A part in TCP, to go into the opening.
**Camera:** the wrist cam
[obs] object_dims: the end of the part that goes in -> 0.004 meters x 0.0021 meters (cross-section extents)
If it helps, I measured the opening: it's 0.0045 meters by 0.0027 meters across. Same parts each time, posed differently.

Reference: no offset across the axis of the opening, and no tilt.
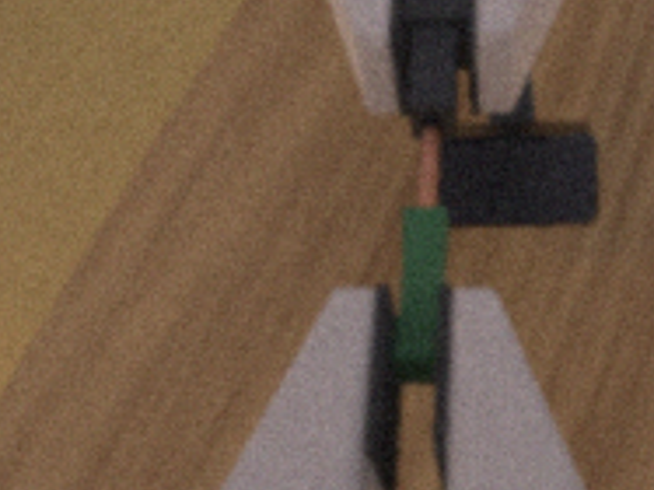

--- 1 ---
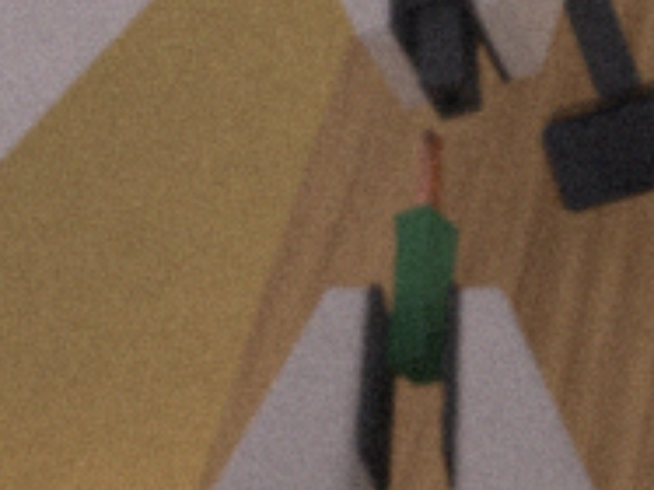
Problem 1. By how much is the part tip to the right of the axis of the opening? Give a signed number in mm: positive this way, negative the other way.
-2.8
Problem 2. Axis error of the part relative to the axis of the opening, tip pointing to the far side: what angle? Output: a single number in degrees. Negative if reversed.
-1
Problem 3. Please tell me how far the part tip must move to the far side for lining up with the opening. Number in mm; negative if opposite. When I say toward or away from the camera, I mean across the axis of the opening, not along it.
-4.3

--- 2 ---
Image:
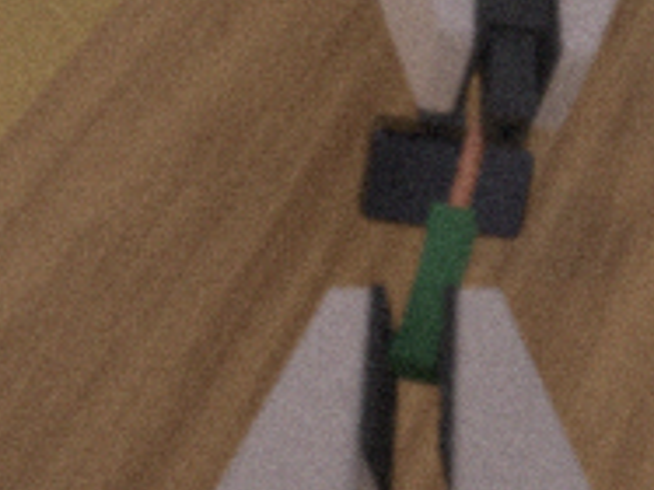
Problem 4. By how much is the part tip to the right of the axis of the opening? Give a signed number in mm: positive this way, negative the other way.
-3.8
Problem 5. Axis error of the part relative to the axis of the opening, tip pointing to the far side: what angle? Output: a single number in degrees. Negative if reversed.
-4
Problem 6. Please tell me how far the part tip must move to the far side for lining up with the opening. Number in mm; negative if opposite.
+0.7

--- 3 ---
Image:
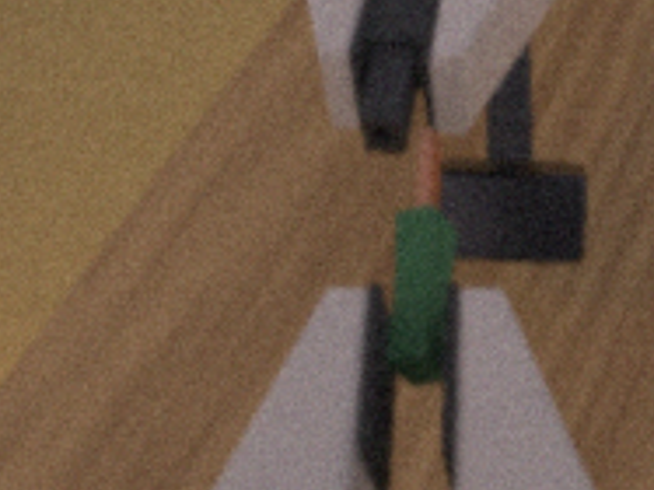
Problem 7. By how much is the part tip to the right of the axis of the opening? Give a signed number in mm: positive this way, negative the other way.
+6.7
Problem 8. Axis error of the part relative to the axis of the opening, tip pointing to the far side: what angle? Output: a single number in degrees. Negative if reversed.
-2
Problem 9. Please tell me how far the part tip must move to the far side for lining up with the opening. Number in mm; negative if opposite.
+8.3

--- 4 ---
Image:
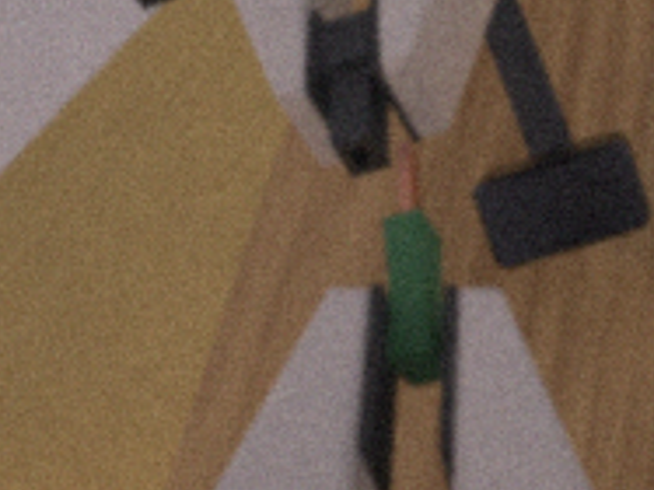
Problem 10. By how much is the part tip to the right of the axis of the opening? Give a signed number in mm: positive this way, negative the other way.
+6.6
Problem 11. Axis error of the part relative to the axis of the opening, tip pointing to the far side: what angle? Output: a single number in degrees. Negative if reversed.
0
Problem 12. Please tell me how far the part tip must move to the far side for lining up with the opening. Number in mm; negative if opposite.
+5.2

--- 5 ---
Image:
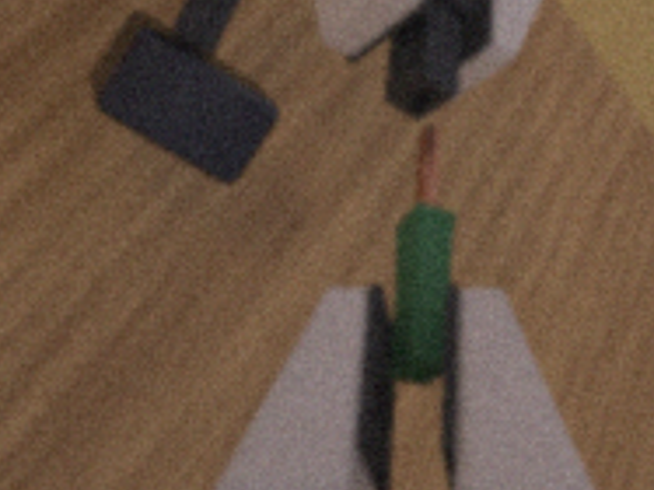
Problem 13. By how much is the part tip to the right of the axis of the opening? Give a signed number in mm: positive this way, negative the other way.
+1.3
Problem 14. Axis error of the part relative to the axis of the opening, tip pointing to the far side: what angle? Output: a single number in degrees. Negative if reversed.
-2
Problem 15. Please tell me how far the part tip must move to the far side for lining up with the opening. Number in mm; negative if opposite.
-4.9

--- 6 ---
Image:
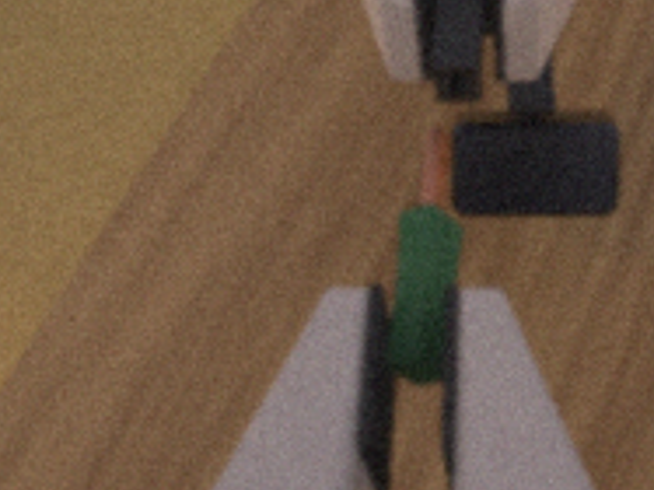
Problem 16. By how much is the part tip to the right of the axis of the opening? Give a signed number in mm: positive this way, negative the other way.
-1.8
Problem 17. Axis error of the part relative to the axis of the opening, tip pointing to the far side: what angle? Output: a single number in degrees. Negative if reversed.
-2
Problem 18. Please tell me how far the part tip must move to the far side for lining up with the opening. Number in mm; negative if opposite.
-5.8

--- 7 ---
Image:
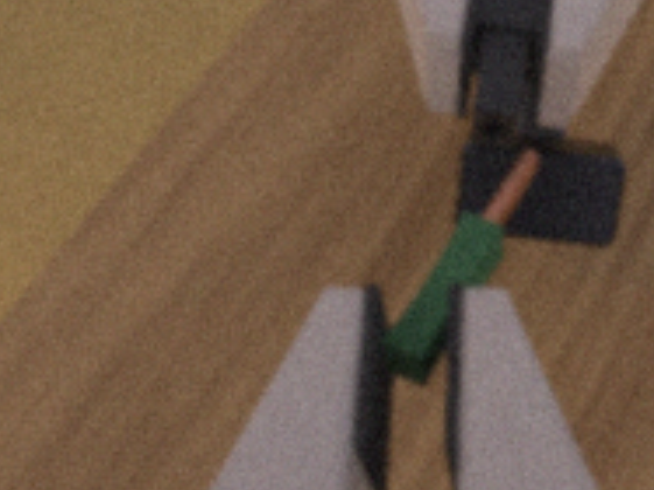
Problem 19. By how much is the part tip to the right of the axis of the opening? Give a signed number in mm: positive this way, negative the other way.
+5.4
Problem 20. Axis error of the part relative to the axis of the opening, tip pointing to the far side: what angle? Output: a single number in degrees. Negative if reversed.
+1
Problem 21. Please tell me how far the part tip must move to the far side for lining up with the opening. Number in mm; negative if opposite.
-0.1
